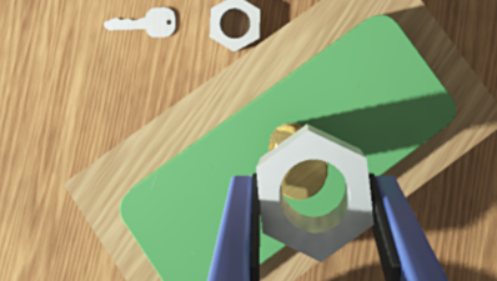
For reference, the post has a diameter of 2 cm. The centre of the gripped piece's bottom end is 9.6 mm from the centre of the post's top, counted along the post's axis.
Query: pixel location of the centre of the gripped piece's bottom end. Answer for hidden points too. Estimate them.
(313,183)
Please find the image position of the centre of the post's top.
(299,170)
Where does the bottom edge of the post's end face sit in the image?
(299,198)
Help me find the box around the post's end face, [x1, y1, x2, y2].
[272, 143, 326, 198]
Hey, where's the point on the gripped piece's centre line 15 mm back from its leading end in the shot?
(314,194)
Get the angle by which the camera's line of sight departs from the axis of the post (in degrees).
12°
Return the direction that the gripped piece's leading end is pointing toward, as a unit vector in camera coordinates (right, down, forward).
[0.07, 0.12, 0.99]
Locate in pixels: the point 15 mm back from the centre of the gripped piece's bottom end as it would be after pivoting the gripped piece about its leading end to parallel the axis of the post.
(317,195)
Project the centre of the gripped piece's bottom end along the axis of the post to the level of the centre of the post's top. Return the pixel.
(310,176)
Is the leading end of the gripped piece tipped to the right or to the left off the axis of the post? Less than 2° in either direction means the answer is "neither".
Right
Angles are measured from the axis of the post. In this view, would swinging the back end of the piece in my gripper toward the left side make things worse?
Yes
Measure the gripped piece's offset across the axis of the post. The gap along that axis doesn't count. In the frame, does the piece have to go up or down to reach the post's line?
It has to go up in the frame.
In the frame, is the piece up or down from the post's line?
It's down from the line in the frame.
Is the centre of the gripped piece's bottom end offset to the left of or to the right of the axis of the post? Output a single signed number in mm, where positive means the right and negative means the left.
4
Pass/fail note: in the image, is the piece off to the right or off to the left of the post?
Off to the right
